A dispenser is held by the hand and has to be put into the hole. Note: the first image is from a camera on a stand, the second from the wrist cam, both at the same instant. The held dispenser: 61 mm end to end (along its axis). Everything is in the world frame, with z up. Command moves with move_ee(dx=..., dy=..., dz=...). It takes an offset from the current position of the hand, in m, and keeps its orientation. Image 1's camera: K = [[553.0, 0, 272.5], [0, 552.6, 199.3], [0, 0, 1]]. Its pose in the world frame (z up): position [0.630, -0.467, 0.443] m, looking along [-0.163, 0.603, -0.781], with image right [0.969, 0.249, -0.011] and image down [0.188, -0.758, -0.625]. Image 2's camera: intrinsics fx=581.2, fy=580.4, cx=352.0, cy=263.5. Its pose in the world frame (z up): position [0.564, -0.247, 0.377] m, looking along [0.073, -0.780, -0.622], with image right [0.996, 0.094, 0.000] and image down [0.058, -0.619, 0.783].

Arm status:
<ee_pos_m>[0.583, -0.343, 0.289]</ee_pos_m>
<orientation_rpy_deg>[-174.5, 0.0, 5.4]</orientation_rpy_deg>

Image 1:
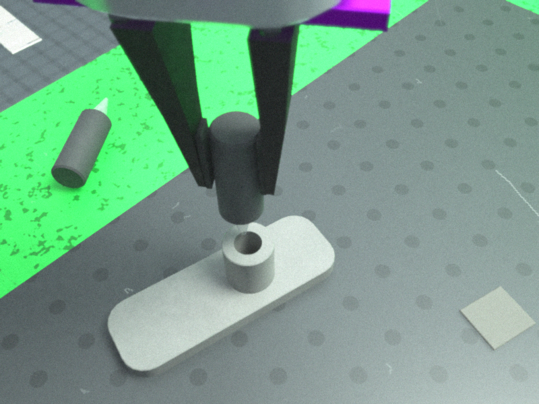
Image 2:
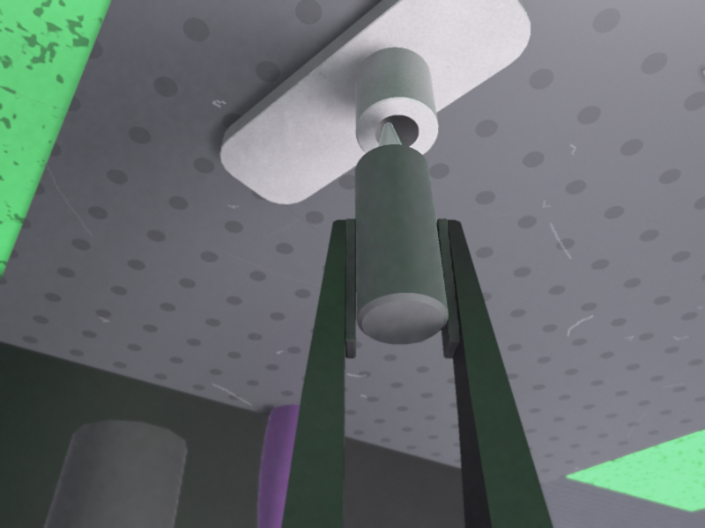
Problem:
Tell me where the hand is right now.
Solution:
[0.583, -0.343, 0.289]
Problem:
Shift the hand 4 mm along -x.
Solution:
move_ee(dx=-0.004, dy=0.000, dz=0.000)
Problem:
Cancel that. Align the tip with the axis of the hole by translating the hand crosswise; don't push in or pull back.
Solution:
move_ee(dx=0.003, dy=-0.003, dz=0.000)
